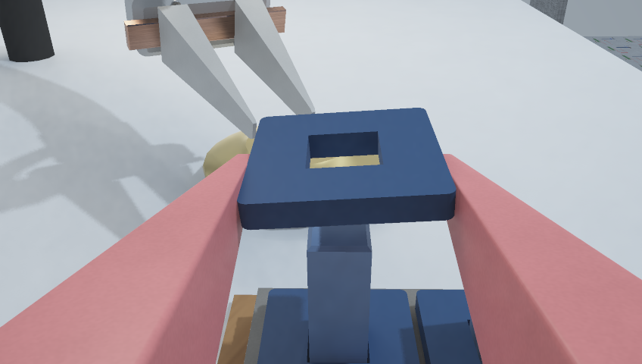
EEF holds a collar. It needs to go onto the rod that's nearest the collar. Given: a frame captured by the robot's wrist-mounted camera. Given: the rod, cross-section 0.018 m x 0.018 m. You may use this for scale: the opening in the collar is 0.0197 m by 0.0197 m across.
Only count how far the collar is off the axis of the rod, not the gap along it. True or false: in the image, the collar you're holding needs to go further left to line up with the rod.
True
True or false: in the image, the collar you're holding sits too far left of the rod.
False
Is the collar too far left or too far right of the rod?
right
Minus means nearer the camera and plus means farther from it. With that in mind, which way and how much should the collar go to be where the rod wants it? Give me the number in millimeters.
-1.1 mm
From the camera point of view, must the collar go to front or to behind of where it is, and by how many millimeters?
To front, 1.1 mm
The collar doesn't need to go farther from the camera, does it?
No, it doesn't.
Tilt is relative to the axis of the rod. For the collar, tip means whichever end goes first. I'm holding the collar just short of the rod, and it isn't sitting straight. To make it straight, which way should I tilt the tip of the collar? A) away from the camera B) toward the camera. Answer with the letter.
B
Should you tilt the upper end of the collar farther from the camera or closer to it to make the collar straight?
farther
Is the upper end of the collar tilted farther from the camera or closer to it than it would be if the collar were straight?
closer
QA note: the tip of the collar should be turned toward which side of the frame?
Left
